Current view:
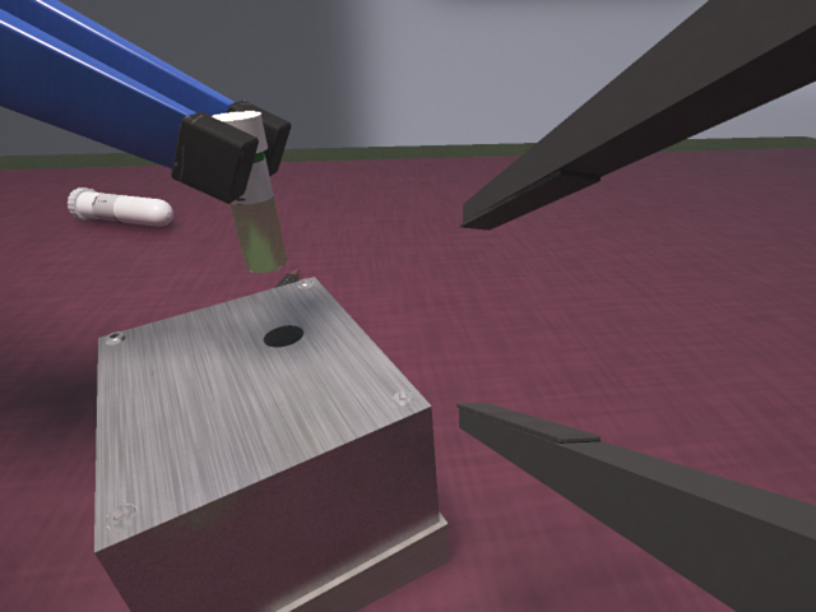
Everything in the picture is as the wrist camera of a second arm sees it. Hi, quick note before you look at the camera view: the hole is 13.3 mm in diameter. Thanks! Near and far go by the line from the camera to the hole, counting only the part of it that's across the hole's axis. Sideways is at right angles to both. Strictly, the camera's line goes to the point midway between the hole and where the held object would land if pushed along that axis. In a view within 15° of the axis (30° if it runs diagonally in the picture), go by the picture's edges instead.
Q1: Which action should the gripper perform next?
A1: It's lined up and straight, so slide it straight in.
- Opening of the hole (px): (283, 336)
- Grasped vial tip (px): (267, 265)
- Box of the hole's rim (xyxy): [263, 325, 303, 347]
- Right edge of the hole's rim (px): (303, 331)
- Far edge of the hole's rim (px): (281, 326)
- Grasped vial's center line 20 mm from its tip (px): (252, 202)
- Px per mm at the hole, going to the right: 3.1
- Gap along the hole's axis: 26 mm
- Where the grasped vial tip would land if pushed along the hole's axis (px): (283, 335)
